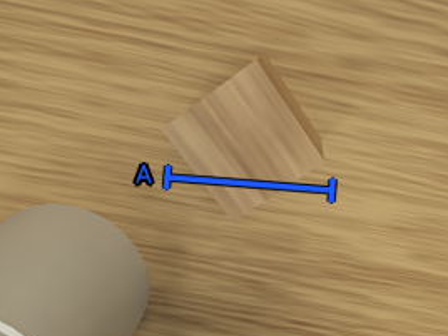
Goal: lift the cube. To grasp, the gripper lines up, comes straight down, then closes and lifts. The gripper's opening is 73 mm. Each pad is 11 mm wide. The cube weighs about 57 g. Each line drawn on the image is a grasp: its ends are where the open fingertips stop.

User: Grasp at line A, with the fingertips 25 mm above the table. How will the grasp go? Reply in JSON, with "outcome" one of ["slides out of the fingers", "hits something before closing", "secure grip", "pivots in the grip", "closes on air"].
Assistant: {"outcome": "slides out of the fingers"}
